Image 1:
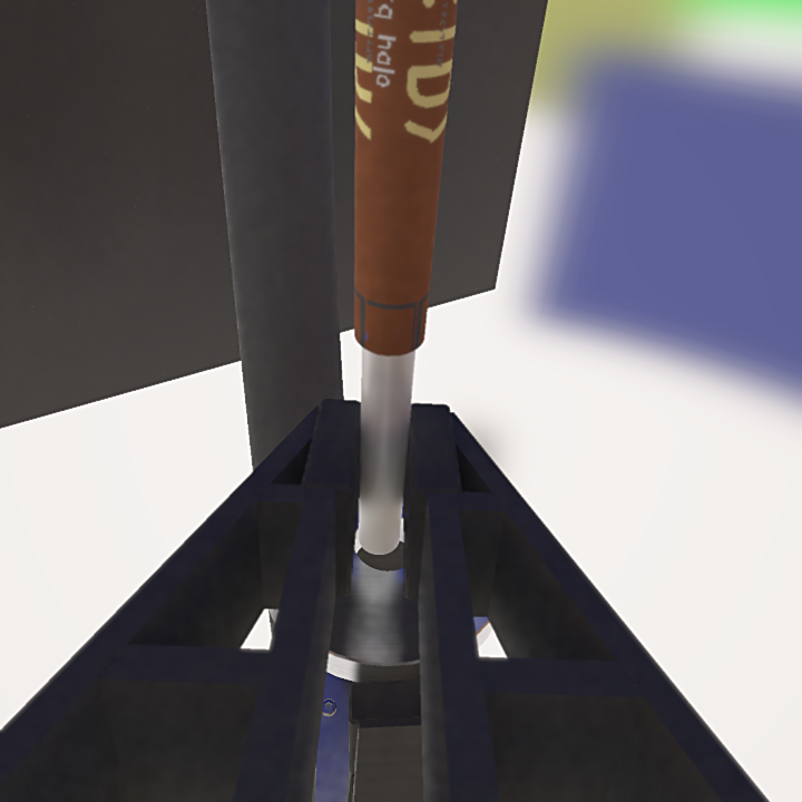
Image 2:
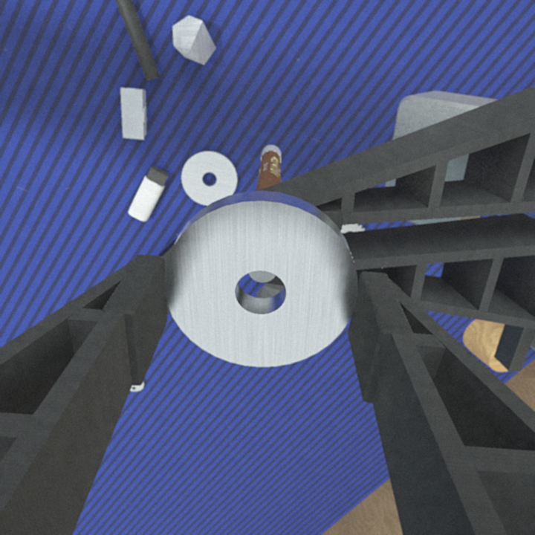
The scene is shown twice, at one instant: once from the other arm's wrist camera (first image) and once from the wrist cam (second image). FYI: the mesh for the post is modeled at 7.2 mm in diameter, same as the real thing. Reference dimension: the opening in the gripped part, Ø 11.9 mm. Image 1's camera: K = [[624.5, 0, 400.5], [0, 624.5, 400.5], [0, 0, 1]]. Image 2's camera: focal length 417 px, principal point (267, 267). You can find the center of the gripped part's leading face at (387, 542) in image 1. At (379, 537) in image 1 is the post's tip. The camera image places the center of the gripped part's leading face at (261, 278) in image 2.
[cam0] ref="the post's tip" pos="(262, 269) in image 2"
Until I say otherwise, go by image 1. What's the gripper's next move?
It's lined up and straight, so push it straight on.
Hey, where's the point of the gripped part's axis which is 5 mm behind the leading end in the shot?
(386, 558)
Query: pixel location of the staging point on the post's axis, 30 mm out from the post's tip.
(374, 624)
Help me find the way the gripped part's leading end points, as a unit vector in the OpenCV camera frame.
[0.05, -0.75, -0.66]
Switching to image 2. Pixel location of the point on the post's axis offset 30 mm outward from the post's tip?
(256, 349)
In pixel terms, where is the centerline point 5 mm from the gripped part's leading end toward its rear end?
(260, 288)
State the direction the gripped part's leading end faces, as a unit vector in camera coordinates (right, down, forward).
[0.03, -0.48, 0.88]
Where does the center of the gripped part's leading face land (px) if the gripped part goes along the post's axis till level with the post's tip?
(261, 275)
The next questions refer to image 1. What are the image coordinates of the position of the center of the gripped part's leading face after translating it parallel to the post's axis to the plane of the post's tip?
(387, 537)
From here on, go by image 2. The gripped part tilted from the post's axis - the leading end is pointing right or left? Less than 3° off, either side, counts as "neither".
neither
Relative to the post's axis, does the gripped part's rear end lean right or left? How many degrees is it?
0°
